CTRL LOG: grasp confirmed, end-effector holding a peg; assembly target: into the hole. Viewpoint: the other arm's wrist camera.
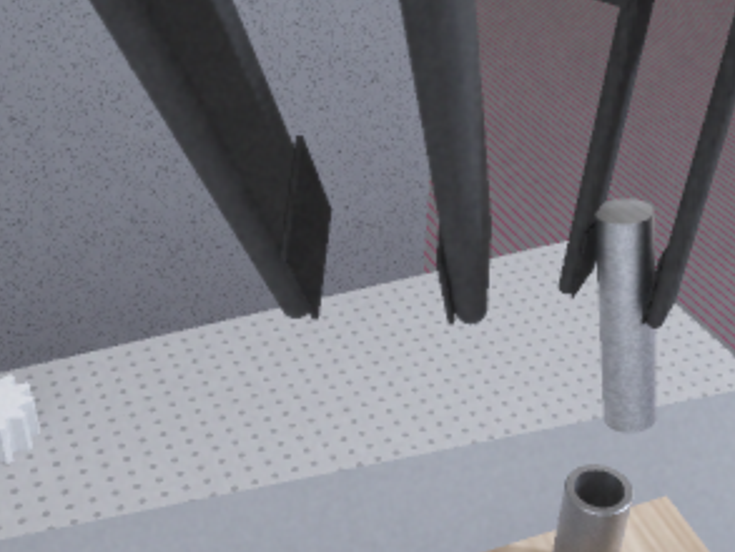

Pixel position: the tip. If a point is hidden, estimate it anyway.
[629, 416]
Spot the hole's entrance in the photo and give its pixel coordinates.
[599, 488]
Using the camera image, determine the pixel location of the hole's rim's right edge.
[624, 494]
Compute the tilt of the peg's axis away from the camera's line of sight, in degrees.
53
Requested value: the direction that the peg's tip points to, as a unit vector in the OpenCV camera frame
[0.07, 0.88, 0.48]
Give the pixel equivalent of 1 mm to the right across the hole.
3.2
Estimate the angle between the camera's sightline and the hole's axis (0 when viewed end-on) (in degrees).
45
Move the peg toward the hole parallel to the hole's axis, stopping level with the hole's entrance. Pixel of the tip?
[613, 491]
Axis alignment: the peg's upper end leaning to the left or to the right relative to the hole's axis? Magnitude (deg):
11° left
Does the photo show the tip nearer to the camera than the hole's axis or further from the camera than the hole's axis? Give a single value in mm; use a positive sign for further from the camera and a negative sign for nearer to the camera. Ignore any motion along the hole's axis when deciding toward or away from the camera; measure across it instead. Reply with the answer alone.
-0.1
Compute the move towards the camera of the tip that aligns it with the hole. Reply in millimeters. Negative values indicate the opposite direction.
-0.1
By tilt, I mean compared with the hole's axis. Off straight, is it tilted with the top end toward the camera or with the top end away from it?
Top away
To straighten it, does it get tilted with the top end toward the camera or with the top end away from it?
Top toward
